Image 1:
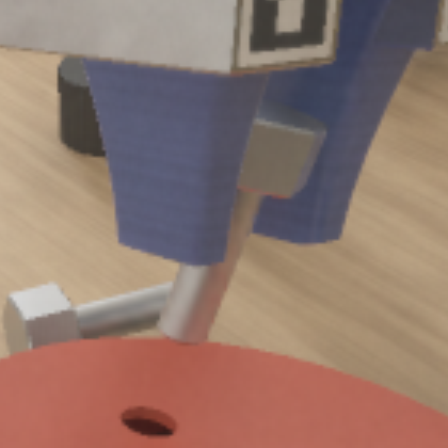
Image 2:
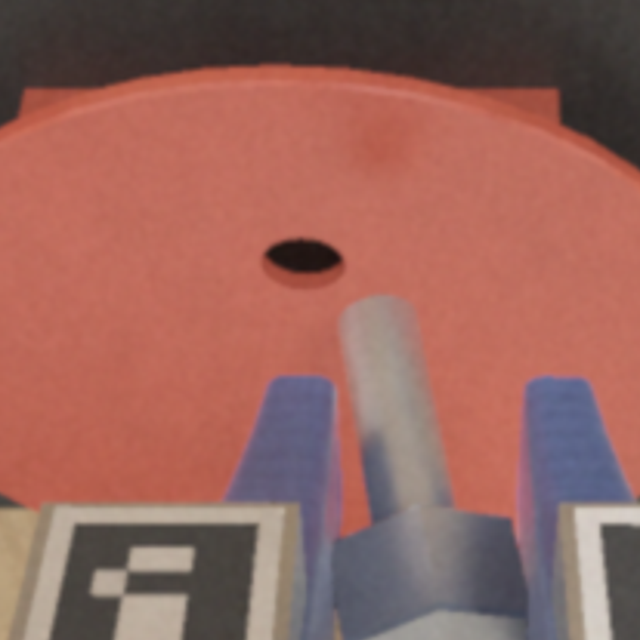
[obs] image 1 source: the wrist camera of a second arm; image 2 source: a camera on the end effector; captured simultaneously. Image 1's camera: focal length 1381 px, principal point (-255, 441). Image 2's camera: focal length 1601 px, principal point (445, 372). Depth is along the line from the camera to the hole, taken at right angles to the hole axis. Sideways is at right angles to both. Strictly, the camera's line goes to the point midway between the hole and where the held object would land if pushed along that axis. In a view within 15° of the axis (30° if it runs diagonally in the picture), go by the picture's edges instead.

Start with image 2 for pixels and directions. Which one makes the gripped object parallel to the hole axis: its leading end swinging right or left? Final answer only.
right
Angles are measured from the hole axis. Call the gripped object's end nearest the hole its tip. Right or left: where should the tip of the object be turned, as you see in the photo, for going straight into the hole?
right
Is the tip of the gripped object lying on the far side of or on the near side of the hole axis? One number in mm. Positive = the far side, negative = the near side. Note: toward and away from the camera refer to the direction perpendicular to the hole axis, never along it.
-6.1
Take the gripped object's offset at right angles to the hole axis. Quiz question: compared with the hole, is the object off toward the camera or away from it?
Toward it
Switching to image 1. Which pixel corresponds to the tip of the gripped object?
(179, 337)
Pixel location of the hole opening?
(149, 421)
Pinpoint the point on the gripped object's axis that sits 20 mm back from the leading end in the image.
(228, 215)
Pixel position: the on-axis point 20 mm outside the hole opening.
(178, 304)
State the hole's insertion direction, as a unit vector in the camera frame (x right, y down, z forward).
[-0.05, 0.84, 0.55]
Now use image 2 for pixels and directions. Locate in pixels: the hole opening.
(303, 264)
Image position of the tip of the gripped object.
(376, 313)
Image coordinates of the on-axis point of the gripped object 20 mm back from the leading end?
(409, 492)
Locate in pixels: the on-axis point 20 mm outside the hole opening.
(293, 430)
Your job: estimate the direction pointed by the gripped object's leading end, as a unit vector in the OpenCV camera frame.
[-0.17, -0.81, 0.55]
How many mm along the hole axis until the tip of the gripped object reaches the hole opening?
10.2 mm
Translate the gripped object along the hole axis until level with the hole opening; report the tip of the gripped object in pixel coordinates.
(378, 229)
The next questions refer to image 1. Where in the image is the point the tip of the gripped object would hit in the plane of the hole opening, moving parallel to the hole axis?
(165, 394)
